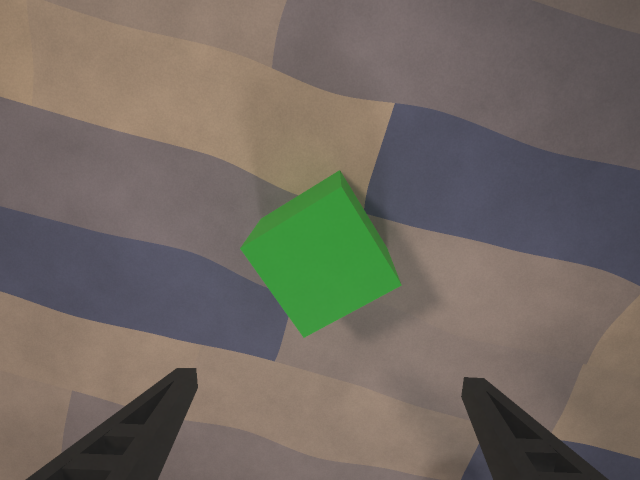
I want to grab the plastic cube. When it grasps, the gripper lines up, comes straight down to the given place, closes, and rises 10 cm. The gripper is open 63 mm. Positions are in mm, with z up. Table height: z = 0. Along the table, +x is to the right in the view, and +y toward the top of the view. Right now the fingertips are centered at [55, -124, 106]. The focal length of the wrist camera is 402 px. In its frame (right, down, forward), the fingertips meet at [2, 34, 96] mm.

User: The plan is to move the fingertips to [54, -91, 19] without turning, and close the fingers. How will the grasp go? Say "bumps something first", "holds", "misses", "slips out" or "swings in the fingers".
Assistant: slips out

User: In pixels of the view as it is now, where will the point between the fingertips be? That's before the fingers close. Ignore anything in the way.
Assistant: [330, 183]
